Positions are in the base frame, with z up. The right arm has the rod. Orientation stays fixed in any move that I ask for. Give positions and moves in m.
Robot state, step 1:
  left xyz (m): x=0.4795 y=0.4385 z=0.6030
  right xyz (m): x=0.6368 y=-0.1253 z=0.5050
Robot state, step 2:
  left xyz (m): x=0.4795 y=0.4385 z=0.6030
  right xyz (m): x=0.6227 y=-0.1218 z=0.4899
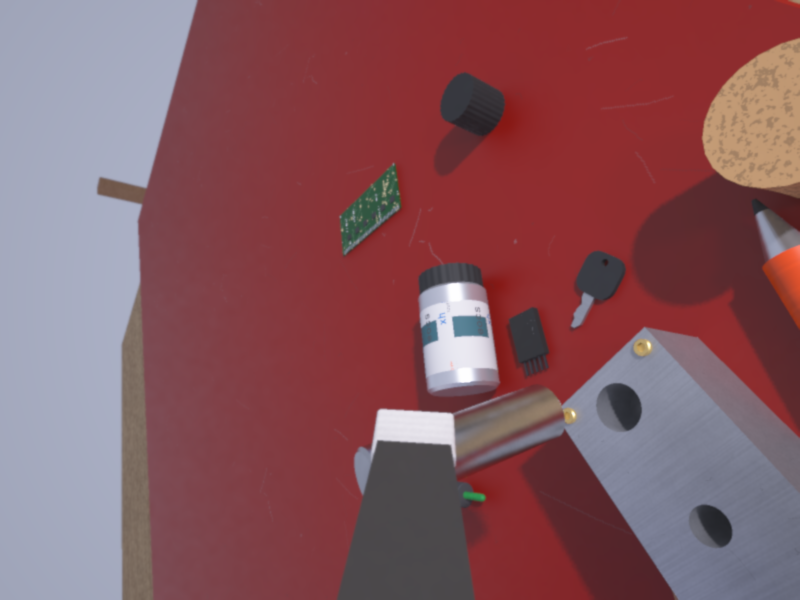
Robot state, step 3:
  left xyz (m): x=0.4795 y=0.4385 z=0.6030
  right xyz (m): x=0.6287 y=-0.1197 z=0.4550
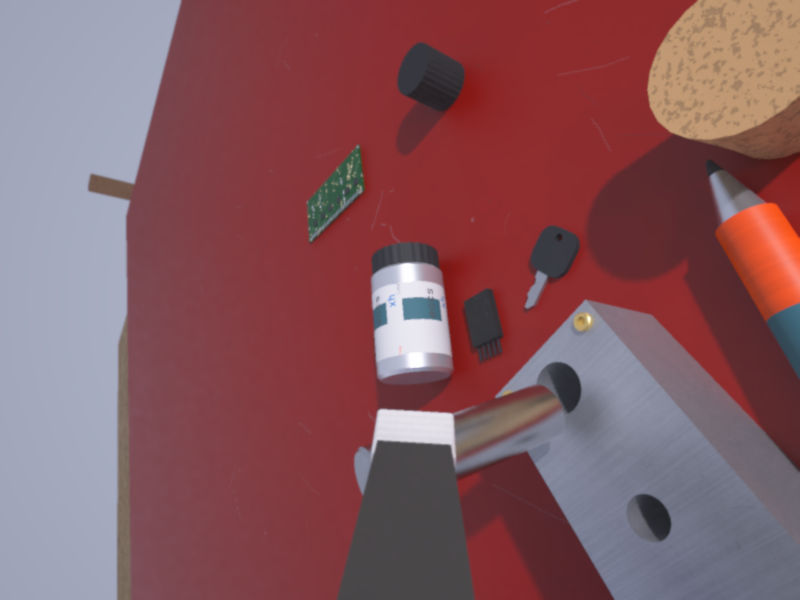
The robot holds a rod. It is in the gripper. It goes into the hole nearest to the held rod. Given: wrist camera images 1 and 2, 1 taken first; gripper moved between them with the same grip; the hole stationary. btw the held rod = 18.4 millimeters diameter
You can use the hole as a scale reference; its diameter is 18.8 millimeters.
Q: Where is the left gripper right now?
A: x=0.4795 y=0.4385 z=0.6030
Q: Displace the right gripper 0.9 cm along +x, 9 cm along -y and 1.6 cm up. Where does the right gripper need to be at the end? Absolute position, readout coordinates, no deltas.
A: x=0.6377 y=-0.2097 z=0.4710
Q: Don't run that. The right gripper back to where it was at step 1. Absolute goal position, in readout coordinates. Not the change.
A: x=0.6368 y=-0.1253 z=0.5050
